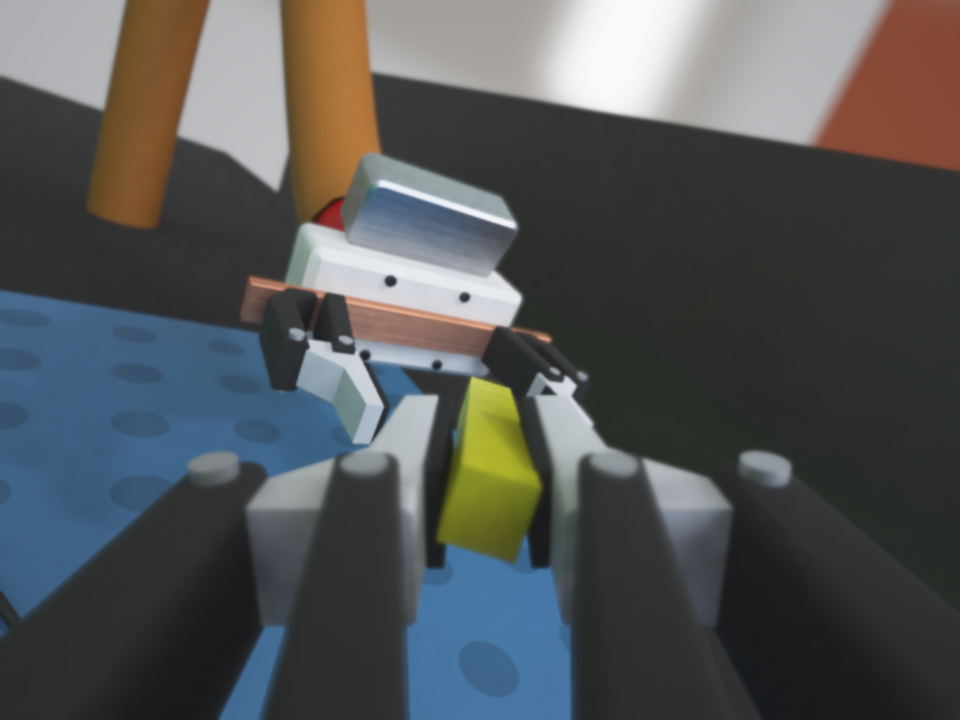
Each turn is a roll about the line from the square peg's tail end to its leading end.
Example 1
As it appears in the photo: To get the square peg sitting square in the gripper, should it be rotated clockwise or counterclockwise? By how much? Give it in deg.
counterclockwise, 17.7 degrees
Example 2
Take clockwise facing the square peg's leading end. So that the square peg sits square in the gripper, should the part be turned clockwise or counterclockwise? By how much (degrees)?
clockwise, 17.7 degrees
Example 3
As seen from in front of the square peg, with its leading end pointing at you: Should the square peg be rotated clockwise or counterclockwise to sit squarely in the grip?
clockwise
